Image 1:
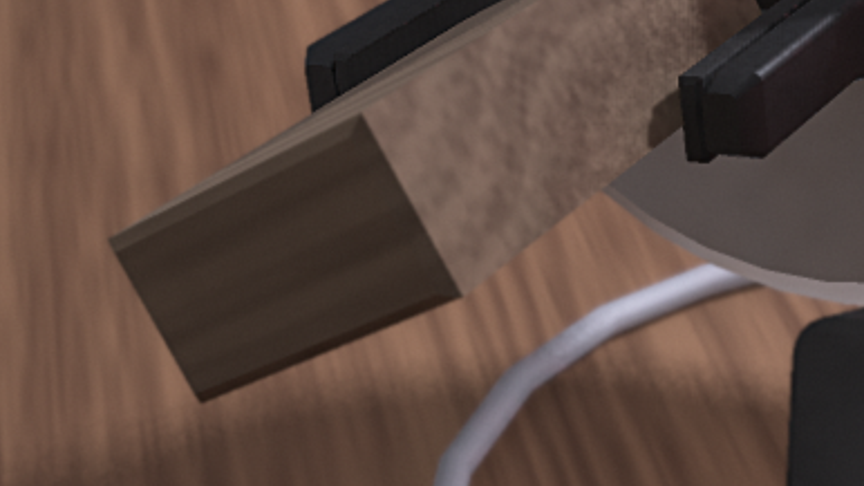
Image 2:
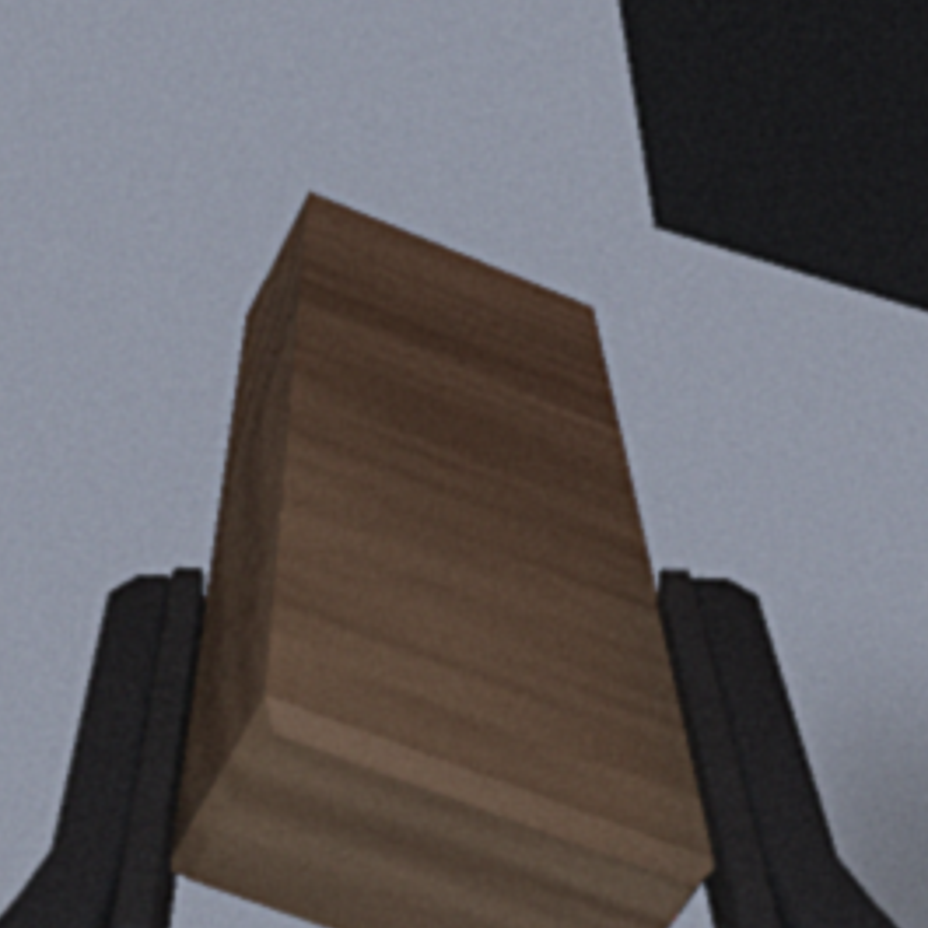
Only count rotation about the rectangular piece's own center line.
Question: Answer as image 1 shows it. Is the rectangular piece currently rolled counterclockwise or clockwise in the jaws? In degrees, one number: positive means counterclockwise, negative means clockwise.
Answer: 25
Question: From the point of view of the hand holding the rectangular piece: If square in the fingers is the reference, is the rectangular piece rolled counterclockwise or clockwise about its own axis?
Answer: clockwise
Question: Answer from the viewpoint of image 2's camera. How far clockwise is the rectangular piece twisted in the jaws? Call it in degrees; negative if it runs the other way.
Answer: 25
